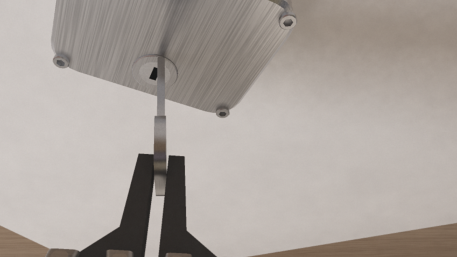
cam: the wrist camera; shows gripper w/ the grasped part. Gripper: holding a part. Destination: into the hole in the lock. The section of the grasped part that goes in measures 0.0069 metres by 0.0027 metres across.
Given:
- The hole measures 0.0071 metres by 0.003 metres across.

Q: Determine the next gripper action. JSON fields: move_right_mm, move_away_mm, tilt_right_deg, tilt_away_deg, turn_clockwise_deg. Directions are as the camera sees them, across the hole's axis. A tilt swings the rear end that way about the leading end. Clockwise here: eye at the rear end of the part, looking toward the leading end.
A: {"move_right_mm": -1.7, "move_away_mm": 8.7, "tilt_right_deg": -6, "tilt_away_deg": -3, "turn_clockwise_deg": 20}
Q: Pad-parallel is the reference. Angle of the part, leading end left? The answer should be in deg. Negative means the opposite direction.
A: 5
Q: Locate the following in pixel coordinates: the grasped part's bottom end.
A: [161, 59]
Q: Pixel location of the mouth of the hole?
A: [154, 73]
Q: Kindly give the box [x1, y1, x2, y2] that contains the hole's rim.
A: [148, 66, 160, 80]
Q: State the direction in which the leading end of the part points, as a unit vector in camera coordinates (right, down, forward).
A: [-0.06, -0.83, 0.55]
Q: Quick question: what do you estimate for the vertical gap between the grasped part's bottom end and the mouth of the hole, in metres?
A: 0.000
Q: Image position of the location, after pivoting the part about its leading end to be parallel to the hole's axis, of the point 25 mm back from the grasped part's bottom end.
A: [154, 105]
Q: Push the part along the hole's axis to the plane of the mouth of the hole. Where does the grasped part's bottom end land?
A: [161, 58]
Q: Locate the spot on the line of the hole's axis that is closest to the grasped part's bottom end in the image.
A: [154, 74]
